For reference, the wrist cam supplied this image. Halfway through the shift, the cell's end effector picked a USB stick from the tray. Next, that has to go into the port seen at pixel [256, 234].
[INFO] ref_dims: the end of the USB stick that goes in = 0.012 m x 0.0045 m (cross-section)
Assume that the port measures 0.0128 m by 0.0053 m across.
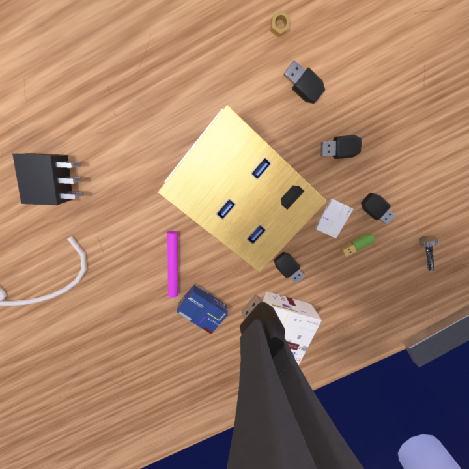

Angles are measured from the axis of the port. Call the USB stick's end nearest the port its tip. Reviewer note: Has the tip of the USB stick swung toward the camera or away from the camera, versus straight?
The tip has swung 2.4° toward the camera.
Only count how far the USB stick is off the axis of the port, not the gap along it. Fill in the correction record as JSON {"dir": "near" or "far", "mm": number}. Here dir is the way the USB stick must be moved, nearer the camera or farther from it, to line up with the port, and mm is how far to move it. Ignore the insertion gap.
{"dir": "near", "mm": 16.3}
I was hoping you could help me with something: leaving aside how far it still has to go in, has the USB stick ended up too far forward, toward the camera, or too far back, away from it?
back
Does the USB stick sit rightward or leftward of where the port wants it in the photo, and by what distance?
Leftward, 17.3 mm
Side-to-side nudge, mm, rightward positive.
17.3 mm
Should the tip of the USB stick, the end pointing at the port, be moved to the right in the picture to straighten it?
Yes
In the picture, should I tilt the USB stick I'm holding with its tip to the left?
No
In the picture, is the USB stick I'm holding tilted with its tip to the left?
Yes
